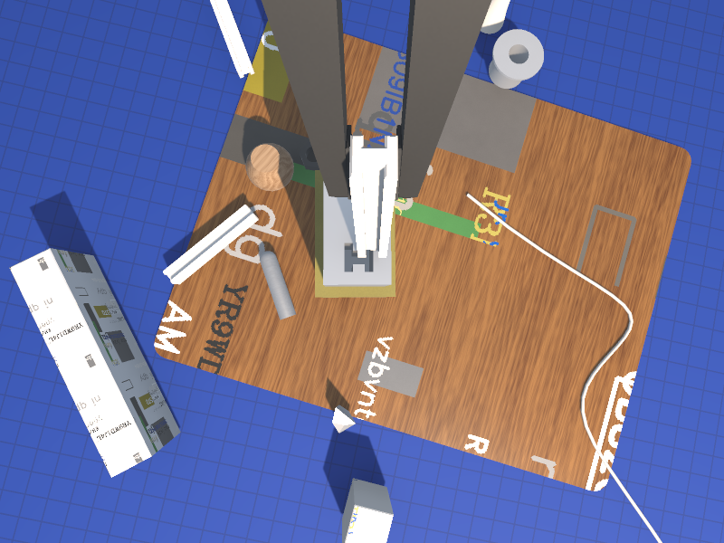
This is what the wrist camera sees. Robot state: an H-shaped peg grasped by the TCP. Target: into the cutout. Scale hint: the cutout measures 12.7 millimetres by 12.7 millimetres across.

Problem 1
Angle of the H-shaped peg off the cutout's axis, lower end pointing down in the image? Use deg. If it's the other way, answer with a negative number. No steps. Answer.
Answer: 9.2
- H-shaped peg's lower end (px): (372, 244)
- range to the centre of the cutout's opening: 18.4 cm

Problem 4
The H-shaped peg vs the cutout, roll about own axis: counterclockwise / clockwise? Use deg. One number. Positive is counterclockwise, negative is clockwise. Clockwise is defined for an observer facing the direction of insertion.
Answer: -1.5

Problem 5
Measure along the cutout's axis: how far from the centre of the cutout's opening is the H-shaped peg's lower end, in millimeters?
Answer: Can't tell exactly when looking along the axis: probably 0 to 12 mm. A side view would settle it.
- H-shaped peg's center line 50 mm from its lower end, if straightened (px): (384, 224)

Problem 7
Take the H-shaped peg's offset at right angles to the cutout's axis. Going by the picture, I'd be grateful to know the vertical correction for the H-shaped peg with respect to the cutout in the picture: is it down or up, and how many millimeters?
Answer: Down, 6 mm

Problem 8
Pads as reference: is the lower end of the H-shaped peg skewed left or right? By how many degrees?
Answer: 0.0°

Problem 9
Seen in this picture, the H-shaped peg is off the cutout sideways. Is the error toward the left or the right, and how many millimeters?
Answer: Toward the right, 6 mm

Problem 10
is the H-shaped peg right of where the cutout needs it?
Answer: yes
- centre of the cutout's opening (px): (358, 257)

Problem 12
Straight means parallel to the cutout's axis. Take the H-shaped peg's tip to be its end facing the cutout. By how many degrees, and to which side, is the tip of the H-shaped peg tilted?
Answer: 4.0° to the right

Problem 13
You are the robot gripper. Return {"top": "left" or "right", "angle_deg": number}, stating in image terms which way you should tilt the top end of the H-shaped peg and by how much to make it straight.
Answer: {"top": "right", "angle_deg": 4.0}
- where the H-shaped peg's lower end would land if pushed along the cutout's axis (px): (372, 244)
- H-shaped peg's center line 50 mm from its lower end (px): (373, 200)
